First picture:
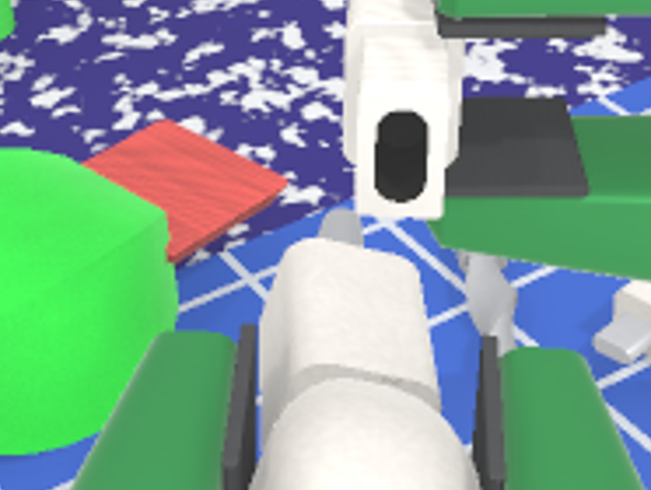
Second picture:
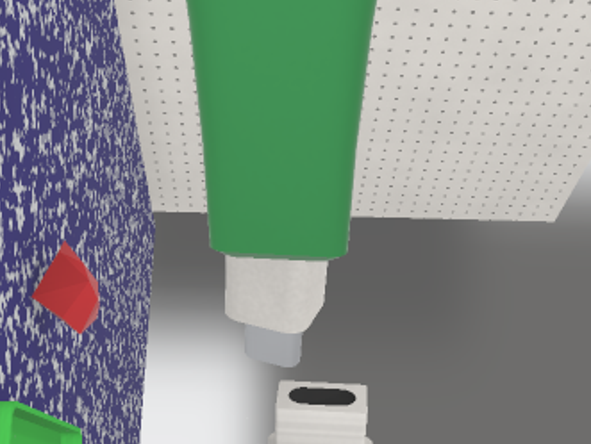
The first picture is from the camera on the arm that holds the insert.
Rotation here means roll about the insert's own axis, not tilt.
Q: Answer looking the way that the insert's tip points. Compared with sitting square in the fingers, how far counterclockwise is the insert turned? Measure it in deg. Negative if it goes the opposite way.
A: -16
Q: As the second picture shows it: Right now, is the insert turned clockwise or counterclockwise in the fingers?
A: clockwise
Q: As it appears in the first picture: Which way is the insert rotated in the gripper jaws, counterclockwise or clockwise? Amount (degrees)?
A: 16° clockwise
